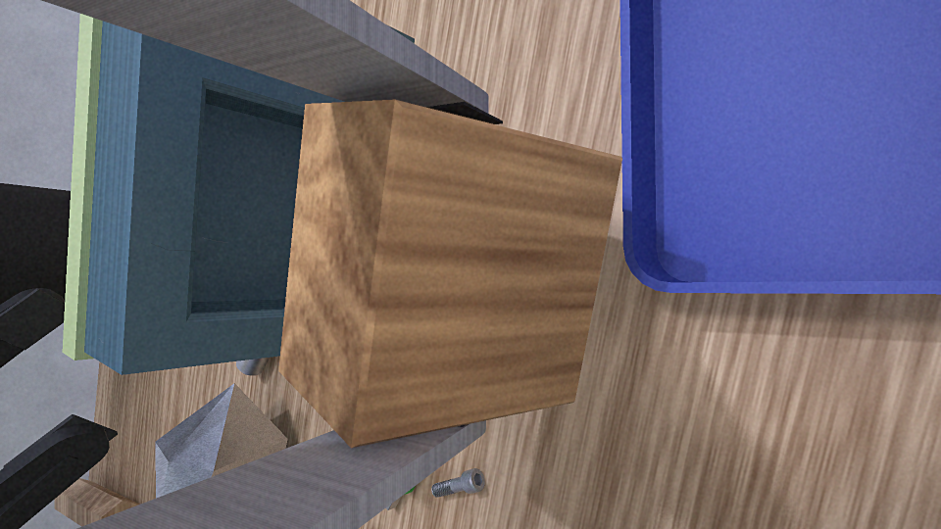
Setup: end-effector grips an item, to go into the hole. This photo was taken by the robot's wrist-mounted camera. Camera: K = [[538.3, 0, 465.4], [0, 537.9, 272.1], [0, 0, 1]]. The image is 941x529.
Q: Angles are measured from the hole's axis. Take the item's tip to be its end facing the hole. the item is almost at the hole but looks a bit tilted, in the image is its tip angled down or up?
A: its tip is angled up.

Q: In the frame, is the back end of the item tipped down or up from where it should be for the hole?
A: down

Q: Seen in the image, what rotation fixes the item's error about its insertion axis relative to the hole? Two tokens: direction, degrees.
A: clockwise 2

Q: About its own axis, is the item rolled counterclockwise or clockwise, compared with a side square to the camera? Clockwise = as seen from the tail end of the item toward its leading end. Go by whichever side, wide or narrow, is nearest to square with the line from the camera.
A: counterclockwise

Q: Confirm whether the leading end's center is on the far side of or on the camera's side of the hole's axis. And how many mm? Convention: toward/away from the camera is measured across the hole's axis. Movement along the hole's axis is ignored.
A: 2.4 mm to the camera's side

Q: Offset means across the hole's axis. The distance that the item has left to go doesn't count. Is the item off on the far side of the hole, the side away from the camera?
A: No

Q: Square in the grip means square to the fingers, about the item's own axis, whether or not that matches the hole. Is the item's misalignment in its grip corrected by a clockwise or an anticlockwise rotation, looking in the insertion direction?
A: Anticlockwise

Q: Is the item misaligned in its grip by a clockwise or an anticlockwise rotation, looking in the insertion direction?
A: Clockwise

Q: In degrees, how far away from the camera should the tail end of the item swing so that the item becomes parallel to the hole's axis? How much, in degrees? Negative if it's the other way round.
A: 13
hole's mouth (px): (300, 213)
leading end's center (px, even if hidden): (404, 248)
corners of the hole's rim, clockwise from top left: (209, 87), (381, 136), (366, 306), (194, 314)
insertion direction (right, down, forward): [-0.77, -0.11, 0.62]
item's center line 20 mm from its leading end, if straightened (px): (469, 256)
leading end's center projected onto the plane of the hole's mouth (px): (291, 234)
